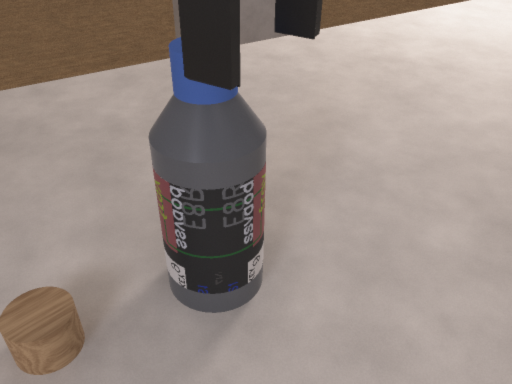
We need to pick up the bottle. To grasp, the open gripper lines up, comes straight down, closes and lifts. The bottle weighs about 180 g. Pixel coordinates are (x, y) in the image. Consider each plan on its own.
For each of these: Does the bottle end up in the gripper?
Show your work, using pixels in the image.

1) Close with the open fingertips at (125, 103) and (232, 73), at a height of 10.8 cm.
Way in: clear.
The fingers overlap it by 2.6 cm from their tips.
They meet a corner or a slope.
That's too steep for friction to hold.
Answer: No.

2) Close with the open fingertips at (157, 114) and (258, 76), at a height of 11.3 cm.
Way in: clear.
The fingers overlap it by 2.2 cm from their tips.
Width at the pads: 2.8 cm
Once gripped, the pads press on it head-on.
Weight: about 180 g
Center of mass: (211, 197), 0.1 cm horizontally from the middle of where it's gripped
The pads can hold that.
Answer: Yes.

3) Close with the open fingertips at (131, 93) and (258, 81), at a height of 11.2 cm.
Way in: clear.
The fingers overlap it by 2.3 cm from their tips.
Width at the pads: 2.8 cm
Once gripped, the pads press on it about 20° from head-on.
Weight: about 180 g
Center of mass: (211, 197), 0.8 cm horizontally from the middle of where it's gripped
The pads can hold that.
Answer: Yes.

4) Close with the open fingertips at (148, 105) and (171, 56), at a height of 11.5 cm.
Way in: clear.
The fingers overlap it by 2.0 cm from their tips.
They only catch its edge, so the first finger pushes it aside.
Answer: No.

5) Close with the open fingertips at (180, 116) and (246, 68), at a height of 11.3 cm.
Way in: clear.
The fingers overlap it by 2.2 cm from their tips.
Width at the pads: 2.9 cm
Once gripped, the pads press on it about 20° from head-on.
Weight: about 180 g
Center of mass: (211, 197), 0.1 cm horizontally from the middle of where it's gripped
The pads can hold that.
Answer: Yes.

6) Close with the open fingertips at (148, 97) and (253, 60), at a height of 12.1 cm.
Way in: clear.
The fingers overlap it by 1.4 cm from their tips.
Width at the pads: 2.7 cm
Once gripped, the pads press on it head-on.
Weight: about 180 g
Center of mass: (211, 197), 0.1 cm horizontally from the middle of where it's gripped
The pads can hold that.
Answer: Yes.
